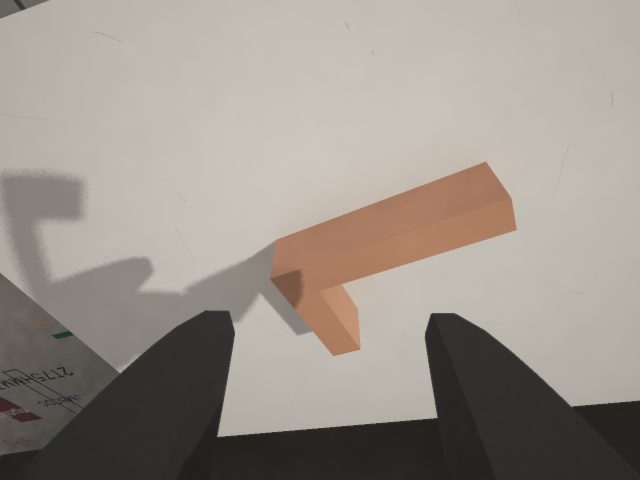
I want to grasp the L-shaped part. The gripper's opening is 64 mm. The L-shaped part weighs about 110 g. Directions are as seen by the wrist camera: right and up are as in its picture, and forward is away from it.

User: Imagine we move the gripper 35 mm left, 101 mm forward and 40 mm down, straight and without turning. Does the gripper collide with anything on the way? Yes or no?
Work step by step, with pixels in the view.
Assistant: Path of the gripper's tip: (329, 322) to (268, 350)
Height above the table: 96 mm to 46 mm
Nothing is in the way.
Answer: No
